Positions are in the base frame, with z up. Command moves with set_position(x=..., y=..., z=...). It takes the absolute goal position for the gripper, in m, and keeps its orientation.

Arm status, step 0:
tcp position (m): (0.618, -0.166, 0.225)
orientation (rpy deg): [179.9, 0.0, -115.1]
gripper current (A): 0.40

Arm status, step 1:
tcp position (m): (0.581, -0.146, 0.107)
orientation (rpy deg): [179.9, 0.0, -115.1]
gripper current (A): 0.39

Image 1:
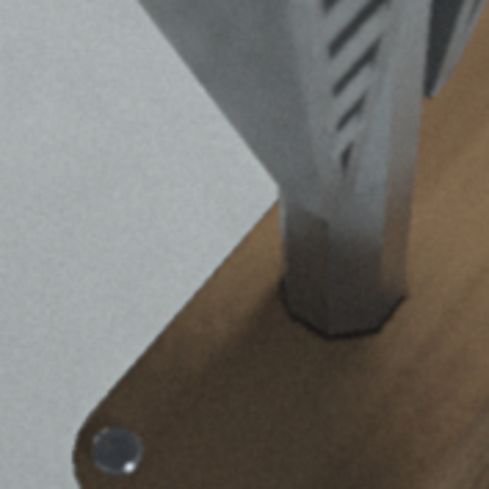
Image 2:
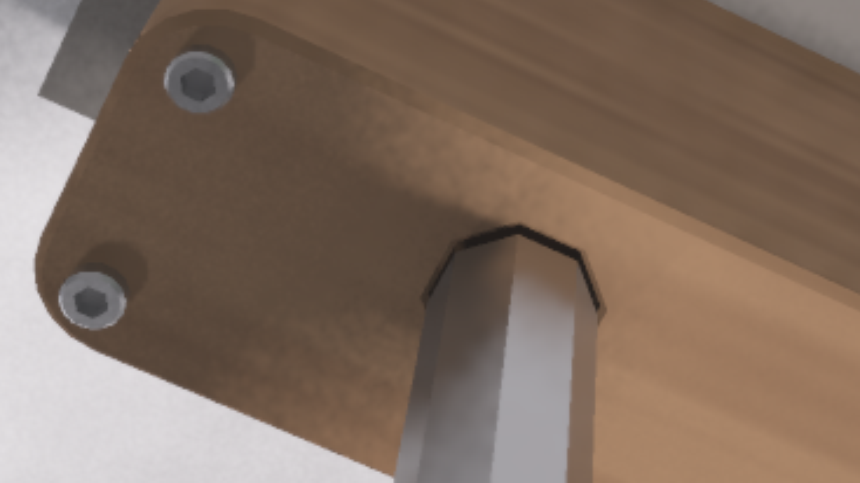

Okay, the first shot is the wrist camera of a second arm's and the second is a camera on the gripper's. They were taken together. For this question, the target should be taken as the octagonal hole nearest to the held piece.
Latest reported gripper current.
0.39 A

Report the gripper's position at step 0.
(0.618, -0.166, 0.225)
